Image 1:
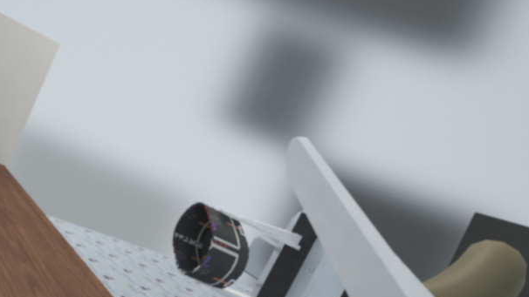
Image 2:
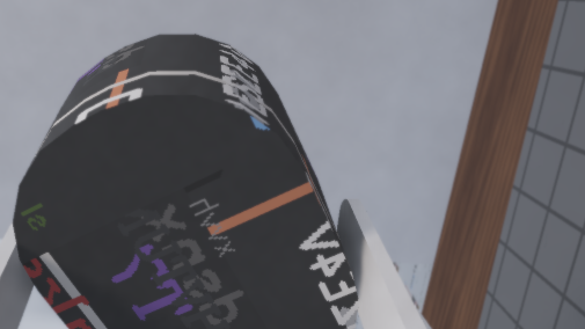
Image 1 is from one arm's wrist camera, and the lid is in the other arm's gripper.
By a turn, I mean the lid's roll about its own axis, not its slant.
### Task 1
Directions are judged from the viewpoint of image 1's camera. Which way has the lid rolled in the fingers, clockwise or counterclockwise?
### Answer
clockwise
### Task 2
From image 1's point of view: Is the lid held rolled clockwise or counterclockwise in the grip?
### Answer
clockwise
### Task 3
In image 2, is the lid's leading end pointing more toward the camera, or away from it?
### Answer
away
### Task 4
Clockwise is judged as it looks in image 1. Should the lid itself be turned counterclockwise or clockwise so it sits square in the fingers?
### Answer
counterclockwise
